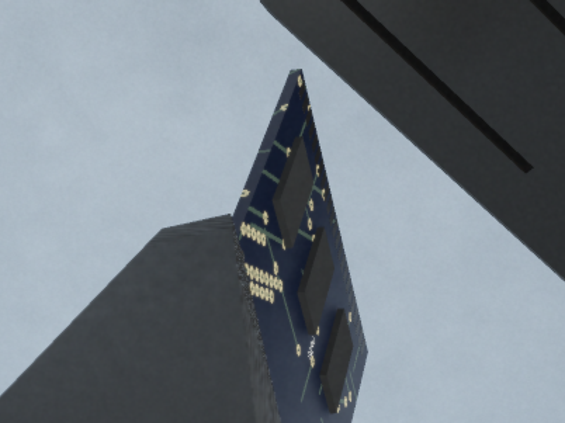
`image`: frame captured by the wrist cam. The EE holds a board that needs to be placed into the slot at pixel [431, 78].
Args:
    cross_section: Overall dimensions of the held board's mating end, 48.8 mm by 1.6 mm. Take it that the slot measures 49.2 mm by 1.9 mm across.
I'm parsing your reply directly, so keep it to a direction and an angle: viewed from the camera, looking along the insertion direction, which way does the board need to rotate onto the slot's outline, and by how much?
counterclockwise 35.6°
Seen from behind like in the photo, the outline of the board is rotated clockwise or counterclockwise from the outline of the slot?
clockwise
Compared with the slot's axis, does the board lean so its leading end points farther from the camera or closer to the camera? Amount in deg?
farther, 0.3 degrees
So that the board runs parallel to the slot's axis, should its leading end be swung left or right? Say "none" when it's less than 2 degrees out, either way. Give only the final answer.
none
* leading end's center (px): (332, 222)
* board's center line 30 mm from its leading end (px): (292, 356)
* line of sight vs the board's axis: 36.0 degrees
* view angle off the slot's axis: 29.3 degrees
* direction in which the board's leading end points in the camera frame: [0.22, -0.68, 0.70]
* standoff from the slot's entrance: 44.7 mm
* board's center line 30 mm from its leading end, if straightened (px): (295, 357)
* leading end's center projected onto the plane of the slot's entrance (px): (374, 69)
